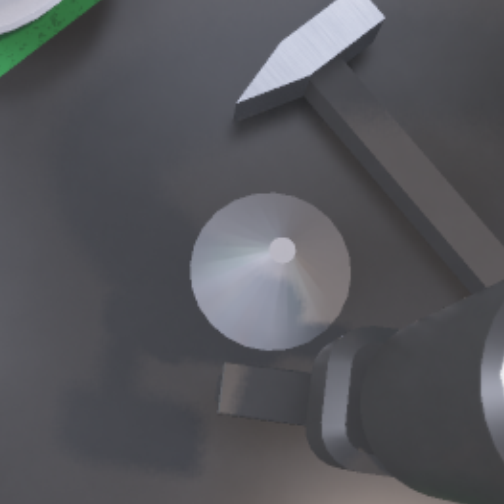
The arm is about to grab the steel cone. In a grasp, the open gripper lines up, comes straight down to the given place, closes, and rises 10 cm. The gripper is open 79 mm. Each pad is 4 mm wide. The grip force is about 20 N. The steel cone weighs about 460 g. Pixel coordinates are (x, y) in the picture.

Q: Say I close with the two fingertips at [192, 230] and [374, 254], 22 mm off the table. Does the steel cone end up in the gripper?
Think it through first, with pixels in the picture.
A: Way in: clear.
The fingers overlap it by 14 mm from their tips.
They meet a corner or a slope.
That's too steep for friction to hold.
Answer: No
